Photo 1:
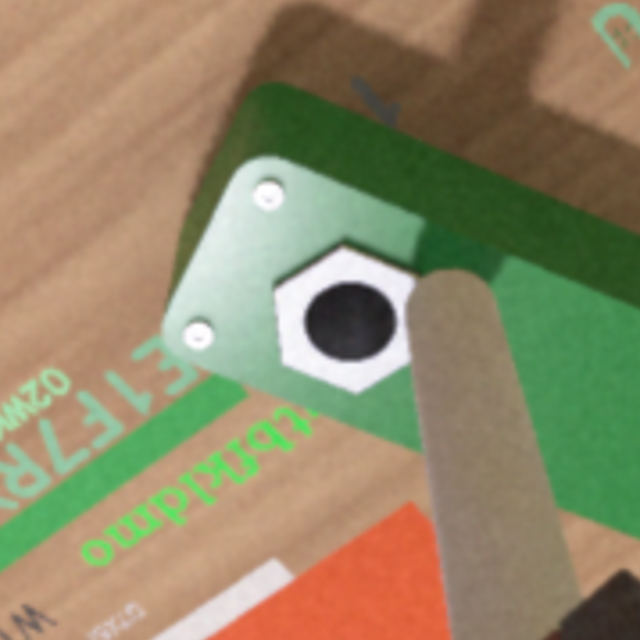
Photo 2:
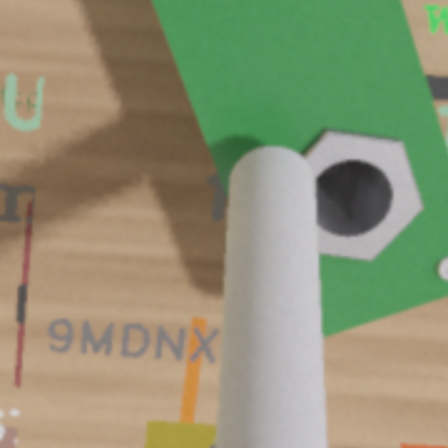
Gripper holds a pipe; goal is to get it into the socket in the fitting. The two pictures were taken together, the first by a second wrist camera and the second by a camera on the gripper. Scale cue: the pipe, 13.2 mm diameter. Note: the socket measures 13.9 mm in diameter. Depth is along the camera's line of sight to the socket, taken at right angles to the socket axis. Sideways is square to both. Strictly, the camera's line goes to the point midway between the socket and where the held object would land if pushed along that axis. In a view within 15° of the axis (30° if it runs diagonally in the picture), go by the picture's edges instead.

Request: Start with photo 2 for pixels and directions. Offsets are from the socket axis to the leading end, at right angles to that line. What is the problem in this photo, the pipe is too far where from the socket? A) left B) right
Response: A
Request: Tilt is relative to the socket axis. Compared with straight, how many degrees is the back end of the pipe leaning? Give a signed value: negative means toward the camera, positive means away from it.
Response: +2.5°
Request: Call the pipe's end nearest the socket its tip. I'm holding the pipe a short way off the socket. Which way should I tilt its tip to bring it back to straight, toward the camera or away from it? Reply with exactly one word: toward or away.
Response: away
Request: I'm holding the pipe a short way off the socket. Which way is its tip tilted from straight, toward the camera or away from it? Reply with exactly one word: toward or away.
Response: toward
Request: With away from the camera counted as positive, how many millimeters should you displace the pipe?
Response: 10.3 mm
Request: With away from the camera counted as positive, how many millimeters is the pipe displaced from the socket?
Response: -10.3 mm
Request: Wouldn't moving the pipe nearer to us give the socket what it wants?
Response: No
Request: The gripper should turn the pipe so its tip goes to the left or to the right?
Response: So the tip goes to the left.
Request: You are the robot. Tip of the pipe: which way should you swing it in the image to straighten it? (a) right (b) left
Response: b
